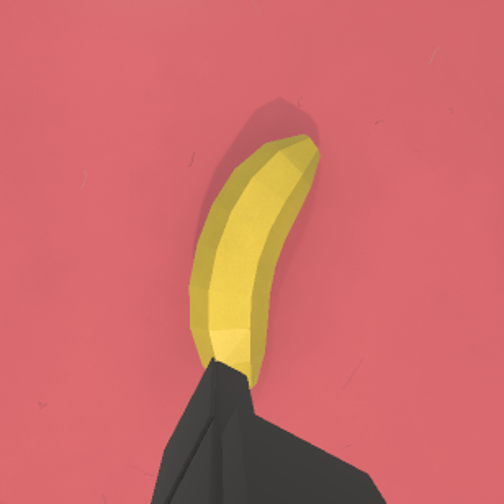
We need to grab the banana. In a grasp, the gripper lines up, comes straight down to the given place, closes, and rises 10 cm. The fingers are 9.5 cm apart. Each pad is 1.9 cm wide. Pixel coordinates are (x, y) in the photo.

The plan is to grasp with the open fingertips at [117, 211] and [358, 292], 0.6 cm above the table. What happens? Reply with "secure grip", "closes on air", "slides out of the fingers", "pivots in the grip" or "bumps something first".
secure grip
